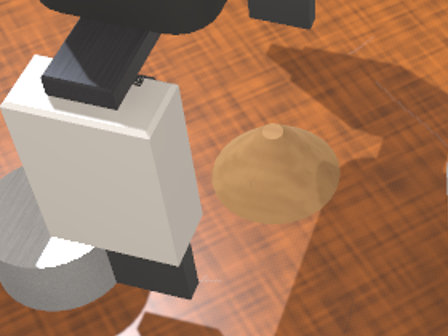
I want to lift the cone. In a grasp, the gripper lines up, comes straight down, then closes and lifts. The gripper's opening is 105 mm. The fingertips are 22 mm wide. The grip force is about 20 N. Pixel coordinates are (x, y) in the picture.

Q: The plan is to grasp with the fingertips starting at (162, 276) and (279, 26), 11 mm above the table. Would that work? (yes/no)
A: no
